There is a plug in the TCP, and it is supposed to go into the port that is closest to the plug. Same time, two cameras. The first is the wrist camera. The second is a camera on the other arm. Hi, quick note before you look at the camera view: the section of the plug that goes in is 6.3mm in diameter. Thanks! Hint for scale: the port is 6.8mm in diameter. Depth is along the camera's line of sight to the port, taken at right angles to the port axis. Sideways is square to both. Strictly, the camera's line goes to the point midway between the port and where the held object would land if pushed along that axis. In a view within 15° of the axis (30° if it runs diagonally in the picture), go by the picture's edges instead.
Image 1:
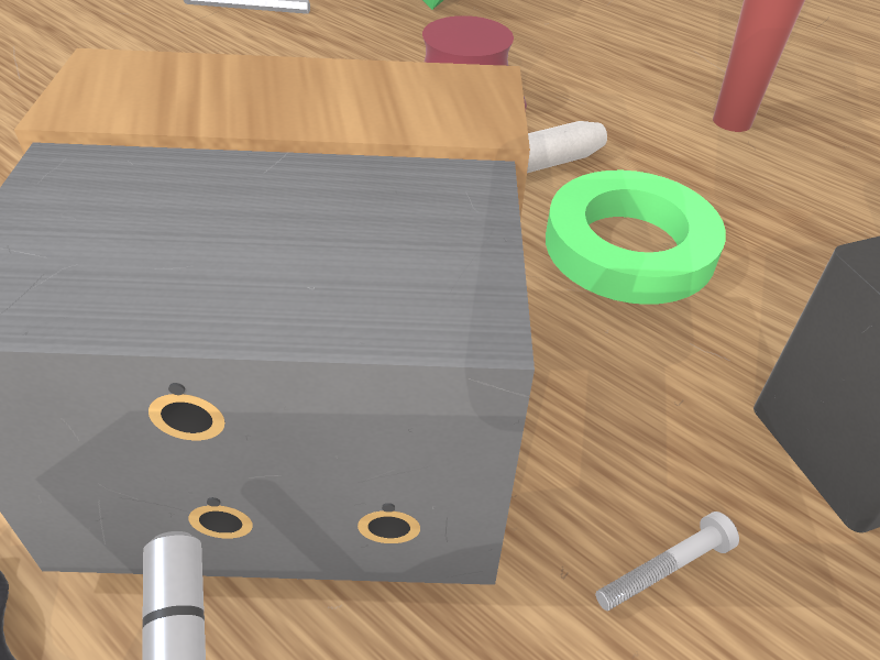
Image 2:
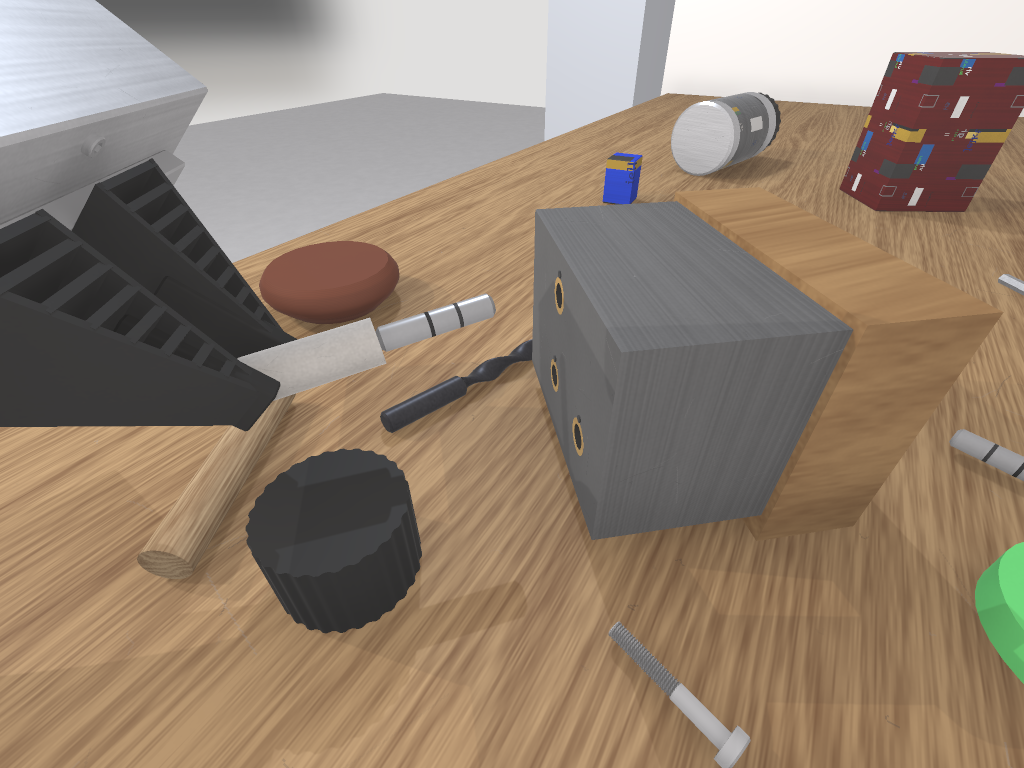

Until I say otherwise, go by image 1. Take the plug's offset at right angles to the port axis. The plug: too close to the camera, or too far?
Too close

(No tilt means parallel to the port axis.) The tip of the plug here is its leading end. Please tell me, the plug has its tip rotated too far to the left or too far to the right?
Too far to the left.

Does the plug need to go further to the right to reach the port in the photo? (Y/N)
N
